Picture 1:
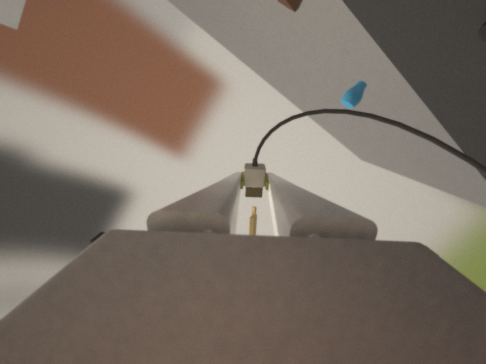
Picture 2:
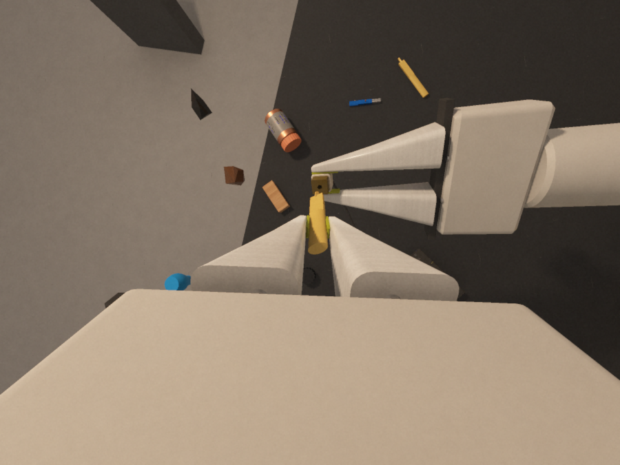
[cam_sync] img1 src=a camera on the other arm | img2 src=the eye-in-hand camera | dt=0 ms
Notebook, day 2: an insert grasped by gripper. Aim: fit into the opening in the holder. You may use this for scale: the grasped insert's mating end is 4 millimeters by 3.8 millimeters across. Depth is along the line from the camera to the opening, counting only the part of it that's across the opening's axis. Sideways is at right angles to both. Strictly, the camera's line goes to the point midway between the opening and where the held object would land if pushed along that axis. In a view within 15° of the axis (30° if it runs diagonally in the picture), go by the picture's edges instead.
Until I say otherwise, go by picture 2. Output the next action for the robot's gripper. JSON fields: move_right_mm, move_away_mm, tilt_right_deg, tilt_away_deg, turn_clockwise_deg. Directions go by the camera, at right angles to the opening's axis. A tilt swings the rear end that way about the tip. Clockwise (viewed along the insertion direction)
{"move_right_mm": -0.1, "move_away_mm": -1.1, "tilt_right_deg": -8, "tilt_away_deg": 5, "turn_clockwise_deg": 18}
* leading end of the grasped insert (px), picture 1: (254, 206)
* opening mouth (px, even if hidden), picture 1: (253, 194)
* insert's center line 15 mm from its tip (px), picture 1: (253, 223)
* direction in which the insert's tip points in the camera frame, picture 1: [0.04, -0.98, -0.17]
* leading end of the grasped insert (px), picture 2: (317, 193)
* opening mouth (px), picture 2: (319, 187)
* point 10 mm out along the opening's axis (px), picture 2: (317, 191)
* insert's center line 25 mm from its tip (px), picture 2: (317, 204)
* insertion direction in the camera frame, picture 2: [0.19, -0.50, 0.84]
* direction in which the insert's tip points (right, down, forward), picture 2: [0.02, -0.48, 0.88]
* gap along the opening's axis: 12.1 mm
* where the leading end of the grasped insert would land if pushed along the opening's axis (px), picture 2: (319, 188)
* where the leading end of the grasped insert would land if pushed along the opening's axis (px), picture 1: (254, 193)
